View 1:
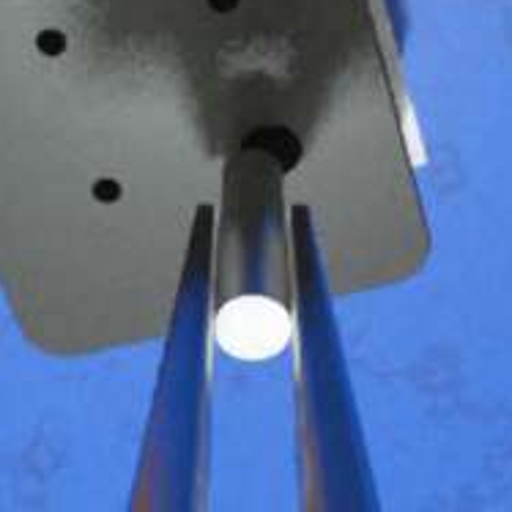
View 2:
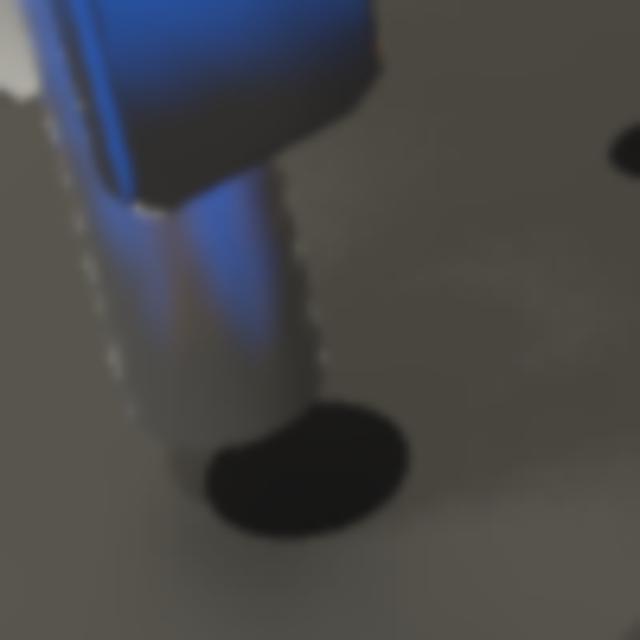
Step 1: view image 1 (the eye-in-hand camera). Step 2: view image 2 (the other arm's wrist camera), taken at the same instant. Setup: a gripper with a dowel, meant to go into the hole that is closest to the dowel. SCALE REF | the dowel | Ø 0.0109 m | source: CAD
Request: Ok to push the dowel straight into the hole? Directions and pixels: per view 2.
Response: No. Move the dowel 3 mm to the right and 2 mm toward the viewer. Then slide it straight in.
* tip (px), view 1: (252, 176)
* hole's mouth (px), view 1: (271, 150)
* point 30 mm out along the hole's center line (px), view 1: (275, 261)
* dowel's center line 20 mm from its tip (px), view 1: (252, 250)
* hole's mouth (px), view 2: (307, 469)
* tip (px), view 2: (225, 379)
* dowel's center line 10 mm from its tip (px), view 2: (188, 232)
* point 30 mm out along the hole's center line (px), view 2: (196, 11)
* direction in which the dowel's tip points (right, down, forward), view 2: [0.12, 0.69, 0.71]
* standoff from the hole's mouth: 5 mm
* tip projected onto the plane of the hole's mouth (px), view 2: (244, 454)
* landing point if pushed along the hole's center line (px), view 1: (252, 159)
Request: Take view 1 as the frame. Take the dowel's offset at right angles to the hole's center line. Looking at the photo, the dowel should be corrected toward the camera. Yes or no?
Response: Yes
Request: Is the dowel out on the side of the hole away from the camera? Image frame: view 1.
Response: Yes
